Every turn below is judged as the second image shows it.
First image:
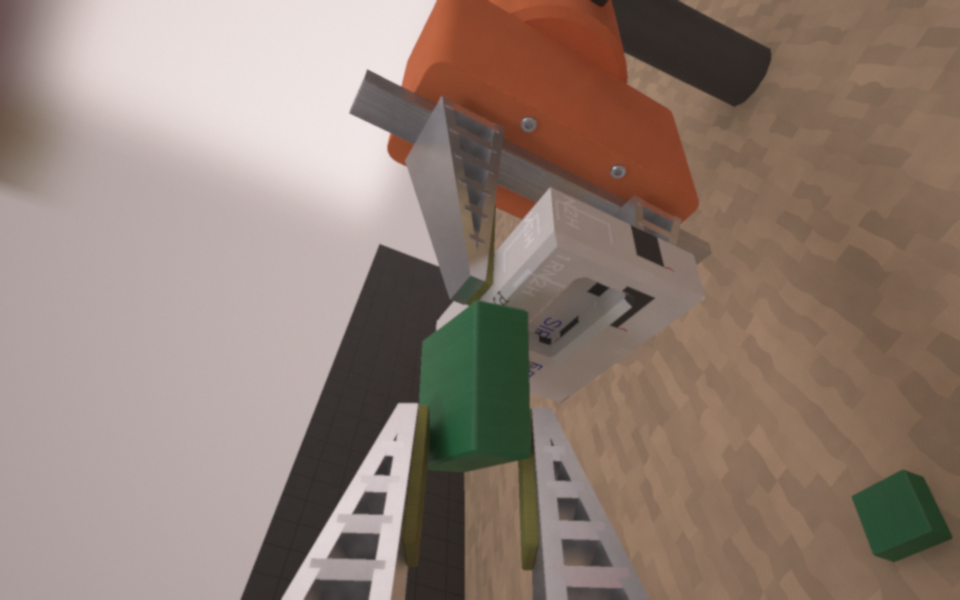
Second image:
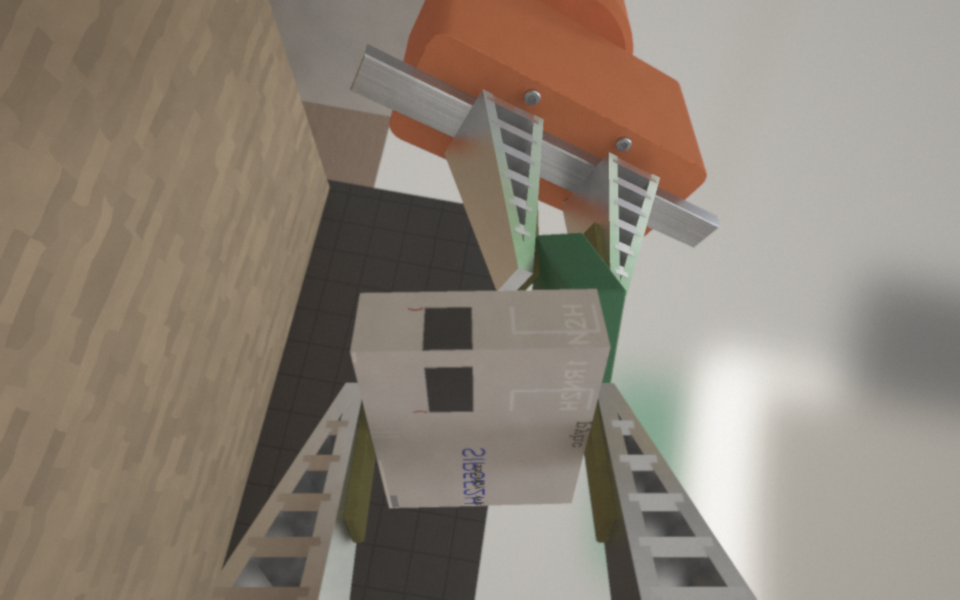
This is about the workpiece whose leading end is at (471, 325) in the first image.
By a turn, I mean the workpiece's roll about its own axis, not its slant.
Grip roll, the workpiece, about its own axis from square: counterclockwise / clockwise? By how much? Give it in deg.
26 degrees counterclockwise

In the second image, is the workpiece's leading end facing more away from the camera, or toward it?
toward
